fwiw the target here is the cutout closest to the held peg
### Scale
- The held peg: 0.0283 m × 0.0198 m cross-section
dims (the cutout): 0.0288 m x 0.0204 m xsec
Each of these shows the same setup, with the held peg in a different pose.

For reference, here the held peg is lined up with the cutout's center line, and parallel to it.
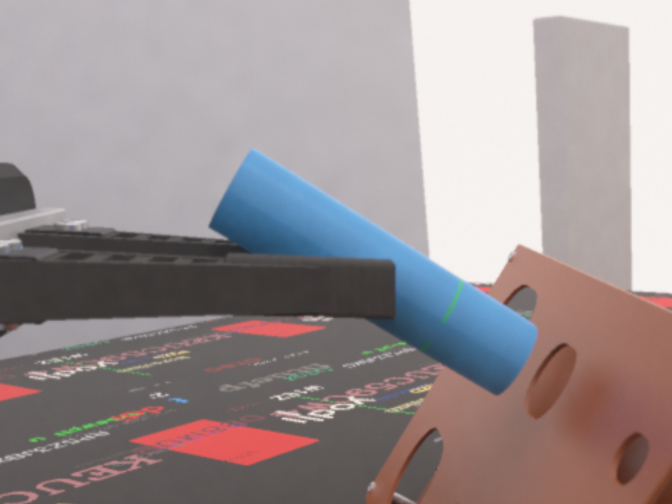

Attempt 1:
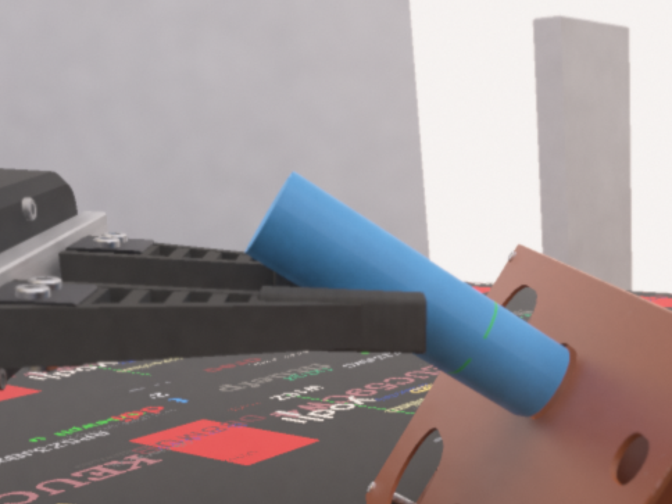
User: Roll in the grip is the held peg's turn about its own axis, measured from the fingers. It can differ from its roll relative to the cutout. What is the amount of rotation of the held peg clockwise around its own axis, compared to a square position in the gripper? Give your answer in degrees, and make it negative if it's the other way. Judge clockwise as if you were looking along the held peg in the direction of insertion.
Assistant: -19
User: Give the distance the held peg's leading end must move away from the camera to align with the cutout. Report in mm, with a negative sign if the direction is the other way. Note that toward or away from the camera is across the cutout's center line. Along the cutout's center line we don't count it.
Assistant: 1.3
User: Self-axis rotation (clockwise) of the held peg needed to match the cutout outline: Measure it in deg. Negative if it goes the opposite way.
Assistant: 14
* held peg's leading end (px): [539, 382]
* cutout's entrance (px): [549, 380]

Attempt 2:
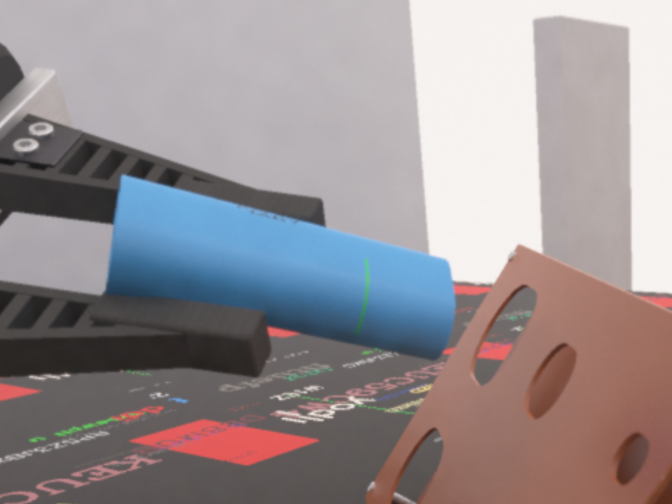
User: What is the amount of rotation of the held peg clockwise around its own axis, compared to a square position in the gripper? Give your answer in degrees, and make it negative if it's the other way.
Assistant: 0
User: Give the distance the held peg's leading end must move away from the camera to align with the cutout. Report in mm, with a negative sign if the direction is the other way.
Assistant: -9.1
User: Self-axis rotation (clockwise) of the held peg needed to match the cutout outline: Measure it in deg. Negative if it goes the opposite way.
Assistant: -34
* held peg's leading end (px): [438, 309]
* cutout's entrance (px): [549, 380]

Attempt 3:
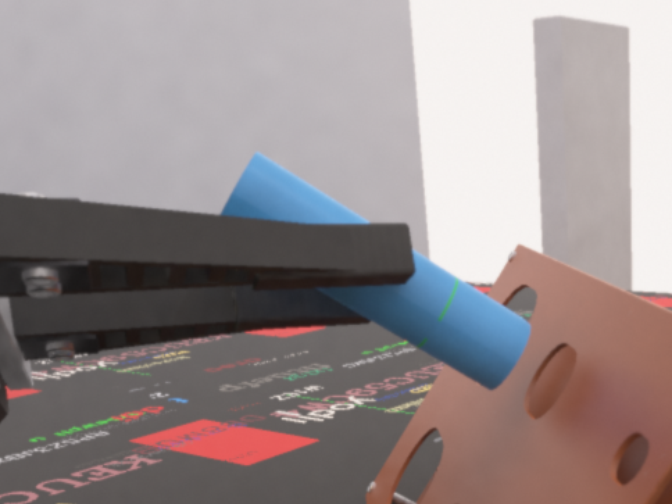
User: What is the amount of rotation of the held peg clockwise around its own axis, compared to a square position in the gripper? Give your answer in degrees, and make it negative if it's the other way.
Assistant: 26
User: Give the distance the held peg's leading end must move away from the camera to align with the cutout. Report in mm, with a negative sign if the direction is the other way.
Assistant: -9.5
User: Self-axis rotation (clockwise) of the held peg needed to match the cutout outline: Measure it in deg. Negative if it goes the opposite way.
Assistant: 0
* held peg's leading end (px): [506, 353]
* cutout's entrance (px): [549, 380]

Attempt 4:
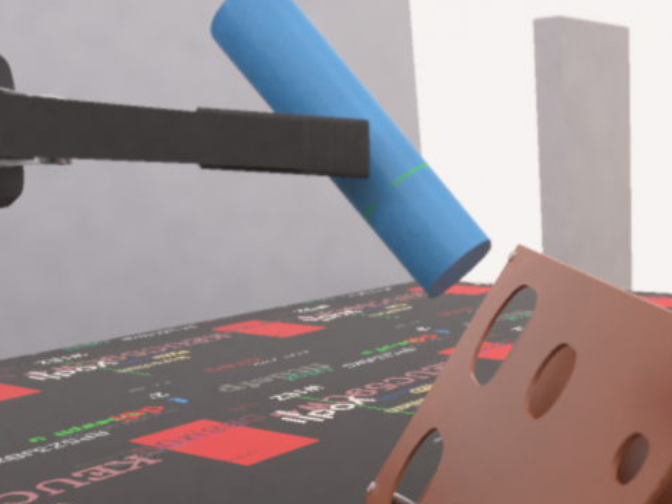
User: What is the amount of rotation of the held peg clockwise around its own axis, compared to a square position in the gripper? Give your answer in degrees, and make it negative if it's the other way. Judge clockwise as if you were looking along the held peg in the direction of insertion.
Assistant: -1
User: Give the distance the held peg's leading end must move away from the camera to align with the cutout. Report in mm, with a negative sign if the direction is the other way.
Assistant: 0.7
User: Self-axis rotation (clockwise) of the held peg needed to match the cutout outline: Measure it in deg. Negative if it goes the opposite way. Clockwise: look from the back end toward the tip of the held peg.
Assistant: 4
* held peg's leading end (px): [460, 269]
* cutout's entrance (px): [549, 380]

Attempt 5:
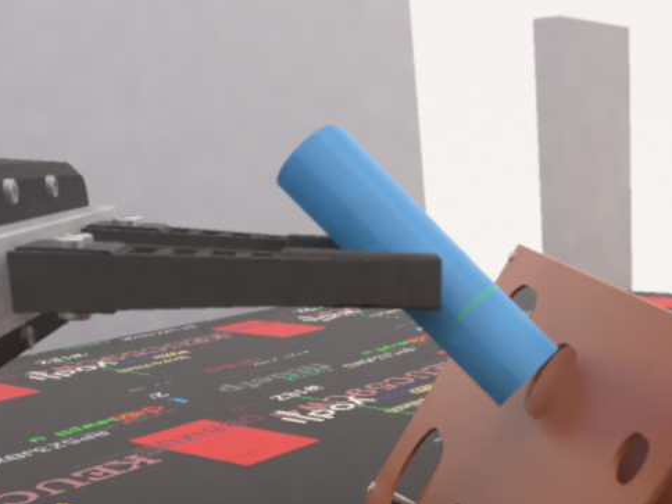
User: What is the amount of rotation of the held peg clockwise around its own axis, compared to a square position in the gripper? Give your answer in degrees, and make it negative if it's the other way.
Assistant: 9
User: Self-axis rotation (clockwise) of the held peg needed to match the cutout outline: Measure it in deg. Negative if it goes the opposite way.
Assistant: -7
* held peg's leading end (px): [529, 377]
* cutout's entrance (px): [549, 380]

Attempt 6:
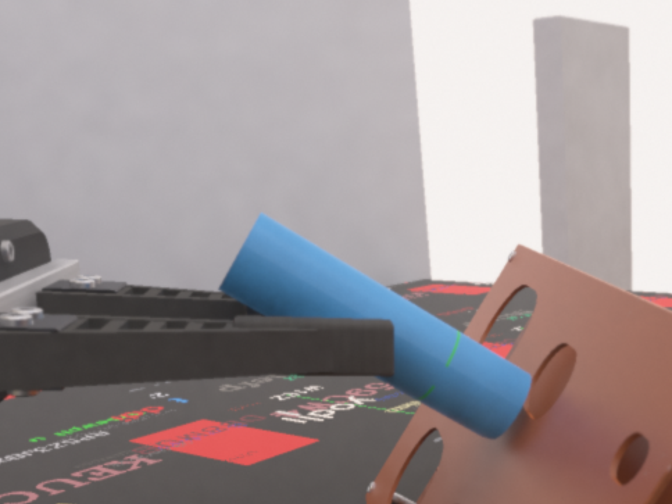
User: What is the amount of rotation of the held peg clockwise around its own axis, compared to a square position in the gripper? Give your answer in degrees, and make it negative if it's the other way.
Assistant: -13
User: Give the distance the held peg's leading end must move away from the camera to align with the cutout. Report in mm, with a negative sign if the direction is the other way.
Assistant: -10.2
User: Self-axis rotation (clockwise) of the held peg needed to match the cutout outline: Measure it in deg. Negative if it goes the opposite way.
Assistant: 13
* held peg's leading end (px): [504, 405]
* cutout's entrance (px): [549, 380]

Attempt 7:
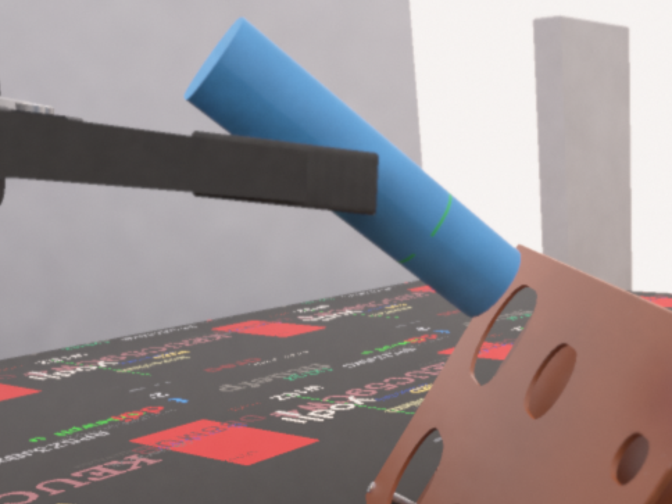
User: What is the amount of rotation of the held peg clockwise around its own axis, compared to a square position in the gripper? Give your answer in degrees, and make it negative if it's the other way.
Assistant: -1
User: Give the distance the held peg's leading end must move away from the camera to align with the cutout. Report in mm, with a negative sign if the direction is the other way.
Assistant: 0.5
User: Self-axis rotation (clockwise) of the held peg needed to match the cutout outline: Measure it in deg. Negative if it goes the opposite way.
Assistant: 0
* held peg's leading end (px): [486, 279]
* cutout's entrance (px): [549, 380]
